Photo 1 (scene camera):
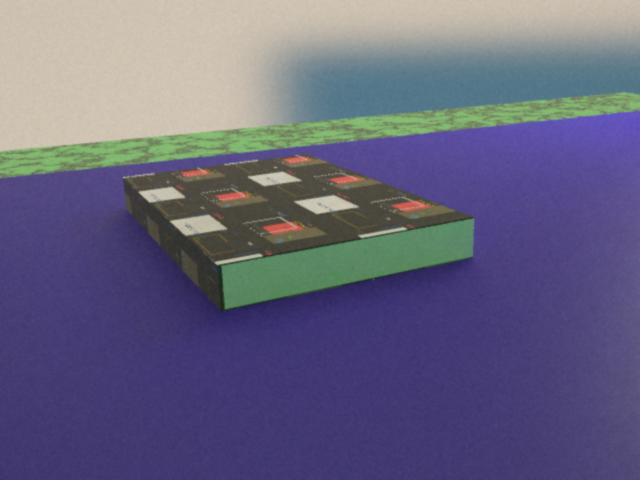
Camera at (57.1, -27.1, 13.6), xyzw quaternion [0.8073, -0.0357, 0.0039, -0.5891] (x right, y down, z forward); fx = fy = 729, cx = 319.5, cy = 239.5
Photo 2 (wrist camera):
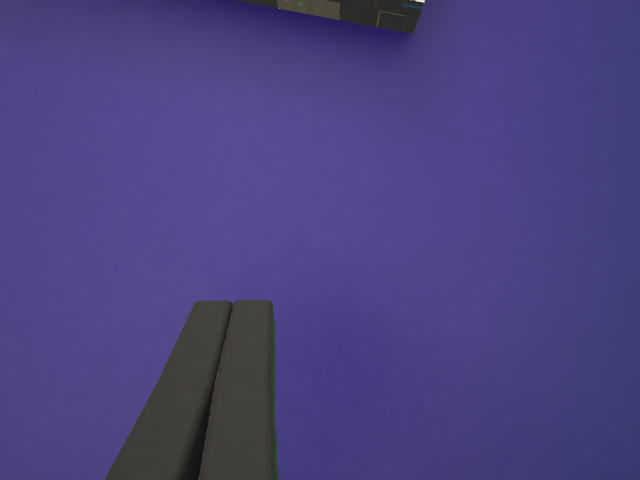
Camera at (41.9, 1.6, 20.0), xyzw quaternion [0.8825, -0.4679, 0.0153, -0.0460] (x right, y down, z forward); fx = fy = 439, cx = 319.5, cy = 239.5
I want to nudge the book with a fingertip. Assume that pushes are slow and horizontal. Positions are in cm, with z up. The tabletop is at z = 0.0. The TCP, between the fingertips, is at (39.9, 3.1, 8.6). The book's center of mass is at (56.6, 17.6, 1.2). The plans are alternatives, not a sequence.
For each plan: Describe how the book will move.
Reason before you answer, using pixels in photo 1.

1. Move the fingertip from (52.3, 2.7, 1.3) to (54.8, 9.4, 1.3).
Center of mass: (274, 212)
Path: (176, 305) to (240, 253)
Looking along the push, its line passes 1.2 cm right of the center of mass.
Pushing on the right turns it counterclockwise.
Answer: It slides, and turns counterclockwise by about 10° (seen from above).

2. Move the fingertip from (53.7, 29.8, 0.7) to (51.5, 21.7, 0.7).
Center of mass: (274, 212)
Path: (237, 179) to (199, 207)
Looking along the push, its line passes 6.1 cm right of the center of mass.
Pushing on the right turns it counterclockwise.
Answer: It slides, and turns counterclockwise by about 25° (seen from above).

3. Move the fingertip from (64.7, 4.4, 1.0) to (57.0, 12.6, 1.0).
Center of mass: (274, 212)
Path: (448, 282) to (281, 238)
Looking along the push, its line passes 3.1 cm left of the center of mass.
Pushing on the left turns it clockwise.
Answer: It slides, and turns clockwise by about 10° (seen from above).

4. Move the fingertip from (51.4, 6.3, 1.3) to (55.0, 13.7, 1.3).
Center of mass: (274, 212)
Path: (168, 279) to (246, 230)
Looking along the push, its line passes 0.1 cm right of the center of mass.
The fingertip meets that side 42° from head-on, so it slides along it, and the force ends up right of the center of mass.
That turns it counterclockwise.
Answer: It slides, and turns counterclockwise by about 15° (seen from above).

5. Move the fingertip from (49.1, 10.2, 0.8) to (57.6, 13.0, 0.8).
Center of mass: (274, 212)
Path: (135, 263) to (293, 239)
Looking along the push, its line passes 4.6 cm right of the center of mass.
Pushing on the right turns it counterclockwise.
Answer: It slides, and turns counterclockwise by about 25° (seen from above).

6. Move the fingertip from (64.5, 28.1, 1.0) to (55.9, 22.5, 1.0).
Center of mass: (274, 212)
Path: (375, 173) to (264, 196)
Looking along the push, its line passes 4.6 cm right of the center of mass.
Pushing on the right turns it counterclockwise.
Answer: It slides, and turns counterclockwise by about 25° (seen from above).
